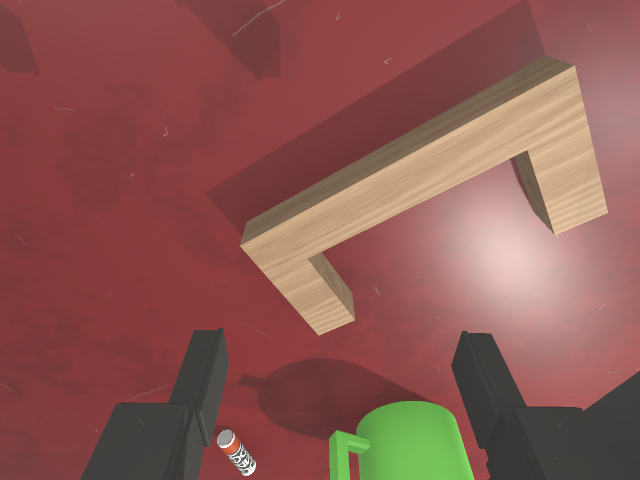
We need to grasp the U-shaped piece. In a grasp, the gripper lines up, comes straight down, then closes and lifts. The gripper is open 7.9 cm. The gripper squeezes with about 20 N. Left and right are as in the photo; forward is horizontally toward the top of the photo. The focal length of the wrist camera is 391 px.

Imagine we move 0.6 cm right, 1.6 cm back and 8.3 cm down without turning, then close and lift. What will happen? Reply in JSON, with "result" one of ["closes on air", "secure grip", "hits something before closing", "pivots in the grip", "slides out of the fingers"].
{"result": "hits something before closing"}

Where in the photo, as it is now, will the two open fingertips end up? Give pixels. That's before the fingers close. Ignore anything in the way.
(271, 246) and (416, 248)

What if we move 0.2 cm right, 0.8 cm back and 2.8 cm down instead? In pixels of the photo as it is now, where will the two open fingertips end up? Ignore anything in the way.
(247, 305) and (436, 307)

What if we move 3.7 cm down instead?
(243, 277) and (430, 280)
